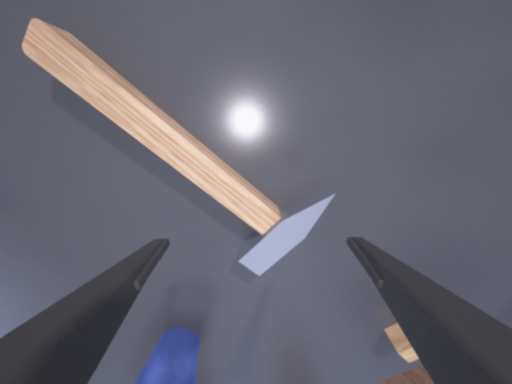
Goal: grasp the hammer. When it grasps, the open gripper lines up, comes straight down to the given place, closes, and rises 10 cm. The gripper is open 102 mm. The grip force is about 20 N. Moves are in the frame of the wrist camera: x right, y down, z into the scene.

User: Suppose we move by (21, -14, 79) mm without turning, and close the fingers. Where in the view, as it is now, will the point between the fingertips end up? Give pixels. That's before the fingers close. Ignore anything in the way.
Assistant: (277, 206)

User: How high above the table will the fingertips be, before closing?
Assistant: 8 mm

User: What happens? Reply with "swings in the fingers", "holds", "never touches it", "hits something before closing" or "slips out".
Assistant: slips out
